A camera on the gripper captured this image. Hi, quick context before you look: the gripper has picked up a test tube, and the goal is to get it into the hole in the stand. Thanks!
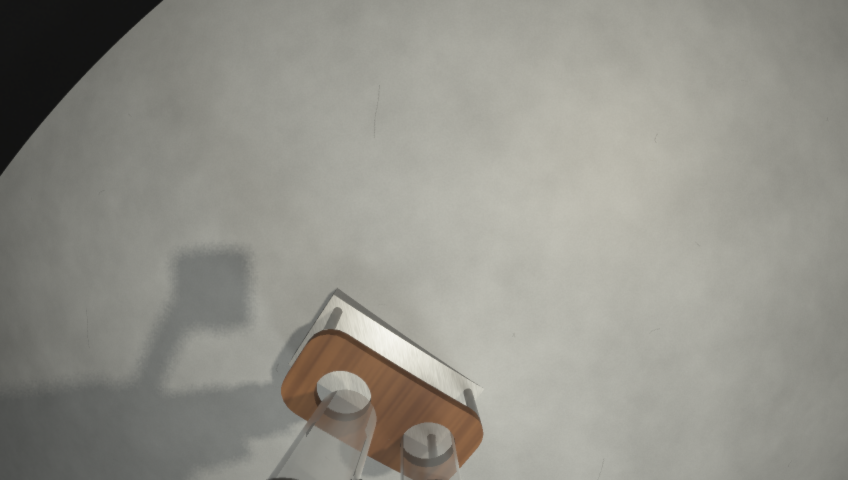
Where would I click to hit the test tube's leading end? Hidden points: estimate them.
(347, 416)
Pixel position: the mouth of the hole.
(342, 396)
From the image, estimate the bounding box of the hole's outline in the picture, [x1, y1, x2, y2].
[314, 370, 370, 421]
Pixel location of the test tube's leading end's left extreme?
(321, 409)
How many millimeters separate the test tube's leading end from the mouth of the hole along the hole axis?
12.5 mm
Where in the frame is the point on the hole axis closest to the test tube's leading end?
(338, 409)
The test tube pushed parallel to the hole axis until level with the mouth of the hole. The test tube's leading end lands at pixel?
(350, 403)
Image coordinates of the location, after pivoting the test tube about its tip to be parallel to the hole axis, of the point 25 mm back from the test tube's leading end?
(340, 448)
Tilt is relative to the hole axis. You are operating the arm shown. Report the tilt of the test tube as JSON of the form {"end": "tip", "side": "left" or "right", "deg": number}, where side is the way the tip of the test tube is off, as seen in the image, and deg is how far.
{"end": "tip", "side": "right", "deg": 5.0}
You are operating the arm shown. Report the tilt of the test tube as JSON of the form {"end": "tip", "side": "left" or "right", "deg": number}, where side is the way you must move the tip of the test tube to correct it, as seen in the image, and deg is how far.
{"end": "tip", "side": "left", "deg": 5.0}
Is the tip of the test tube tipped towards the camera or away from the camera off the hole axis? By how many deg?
8.7° away
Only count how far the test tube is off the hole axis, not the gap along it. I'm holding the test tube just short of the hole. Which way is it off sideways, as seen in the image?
Right.
